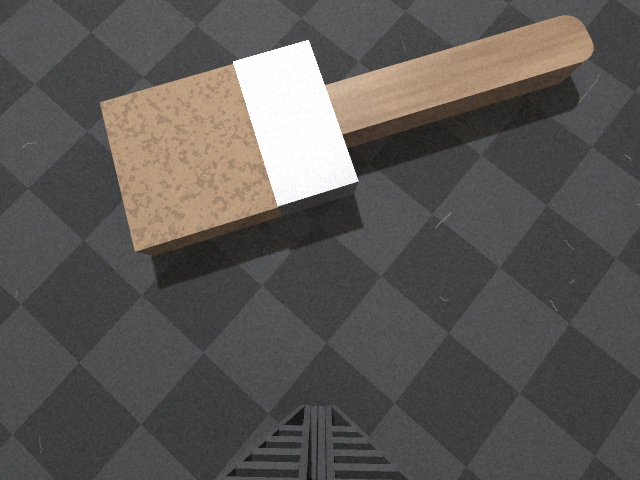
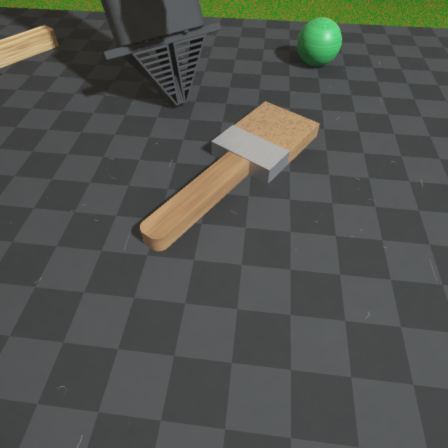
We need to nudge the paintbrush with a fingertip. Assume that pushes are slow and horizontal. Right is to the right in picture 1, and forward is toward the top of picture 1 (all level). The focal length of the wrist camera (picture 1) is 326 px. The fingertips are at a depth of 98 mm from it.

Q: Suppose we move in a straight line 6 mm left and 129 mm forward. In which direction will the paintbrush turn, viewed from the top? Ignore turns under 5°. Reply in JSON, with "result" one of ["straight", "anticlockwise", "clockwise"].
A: {"result": "clockwise"}

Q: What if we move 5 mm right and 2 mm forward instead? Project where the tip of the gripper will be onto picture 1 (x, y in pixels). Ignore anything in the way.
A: (335, 402)

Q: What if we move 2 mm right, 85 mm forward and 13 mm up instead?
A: (323, 125)

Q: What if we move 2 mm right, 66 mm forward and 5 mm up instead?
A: (325, 194)

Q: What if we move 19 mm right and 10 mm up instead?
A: (386, 425)
